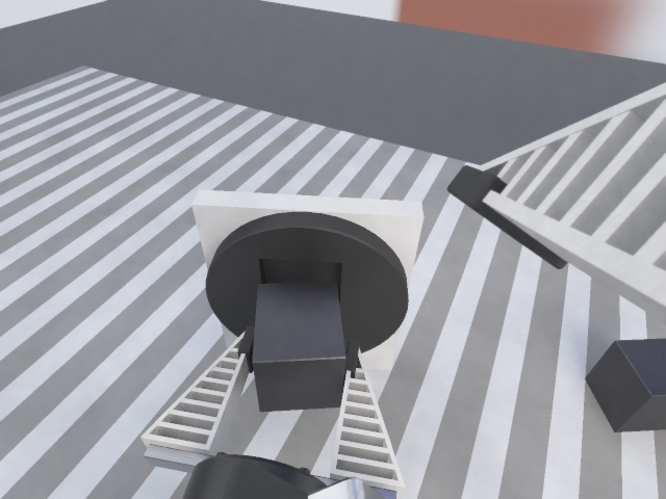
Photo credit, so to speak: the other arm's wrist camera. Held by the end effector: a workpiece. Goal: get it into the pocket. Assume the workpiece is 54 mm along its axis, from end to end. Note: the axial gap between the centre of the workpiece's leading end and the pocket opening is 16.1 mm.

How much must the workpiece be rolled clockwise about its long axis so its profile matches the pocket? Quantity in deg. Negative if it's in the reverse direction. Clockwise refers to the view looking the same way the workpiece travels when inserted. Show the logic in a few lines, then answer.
Across its leading end, its midline runs from (262, 310) to (334, 307)
Matched to the pocket, that would run from (262, 310) to (334, 307)
So it's rolled about 0°
=> 0

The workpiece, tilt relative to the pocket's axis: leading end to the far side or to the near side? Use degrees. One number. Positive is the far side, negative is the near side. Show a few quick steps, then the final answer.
Leading end at (298, 308)
50 mm back along its center line: (300, 379)
If it were straight, that would be at (287, 382)
The difference has a component of 3.7 px to the near side
At about 1.01 px/mm, that's 3.7 / 1.01 = 3.7 mm
Its tail end leans asin(3.7 / 50) = 4° that way, so its leading end points to the far side
=> 4

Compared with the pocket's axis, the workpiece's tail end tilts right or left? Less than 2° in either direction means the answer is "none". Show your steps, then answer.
Leading end at (298, 308)
50 mm back along its center line: (300, 379)
If it were straight, that would be at (287, 382)
The difference has a component of 12.4 px right
At about 1.93 px/mm, that's 12.4 / 1.93 = 6.4 mm
Its tail end leans asin(6.4 / 50) = 7° that way, so its leading end points left
=> Right

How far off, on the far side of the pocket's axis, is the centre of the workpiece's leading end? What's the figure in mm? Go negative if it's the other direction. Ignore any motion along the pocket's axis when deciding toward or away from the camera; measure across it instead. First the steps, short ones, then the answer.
Leading end at (298, 308), pocket at (301, 288)
Gap along the axis ≈ 16.1 mm
Pushed straight in, it lands at (301, 289)
Its miss has a component of 0.1 px to the far side
Scale that way ≈ 1.05 px/mm
Offset = 0.1 / 1.05 = 0.1 mm
=> 0.1
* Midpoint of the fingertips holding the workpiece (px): (303, 344)
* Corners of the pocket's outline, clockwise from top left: (258, 258), (342, 262), (339, 316), (265, 311)
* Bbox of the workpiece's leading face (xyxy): [259, 281, 335, 333]
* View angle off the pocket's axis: 48°
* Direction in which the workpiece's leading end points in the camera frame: [-0.08, -0.63, 0.77]
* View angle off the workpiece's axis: 47°
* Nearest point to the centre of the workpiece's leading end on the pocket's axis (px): (298, 308)
